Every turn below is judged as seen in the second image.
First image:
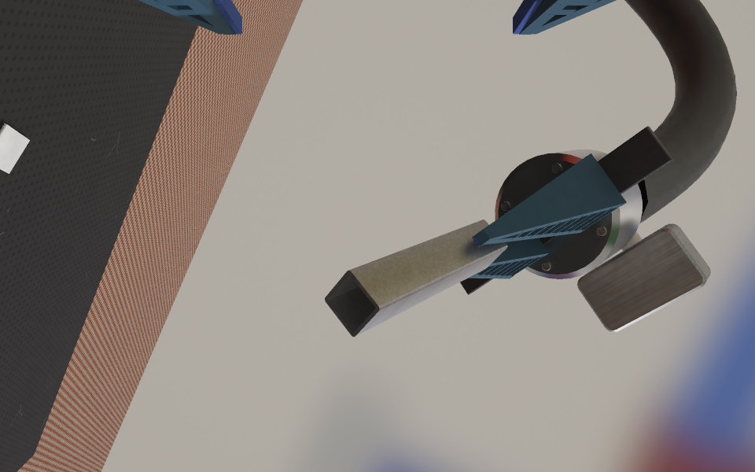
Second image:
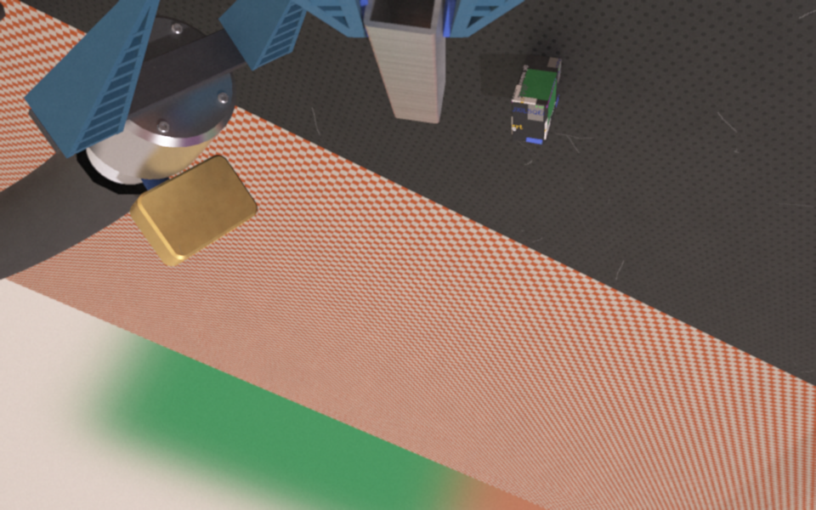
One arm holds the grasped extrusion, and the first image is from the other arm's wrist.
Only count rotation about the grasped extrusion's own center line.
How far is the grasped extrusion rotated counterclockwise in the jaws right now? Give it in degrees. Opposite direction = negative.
-9
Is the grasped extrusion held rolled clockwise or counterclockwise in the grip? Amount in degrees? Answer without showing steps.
Clockwise, 9°
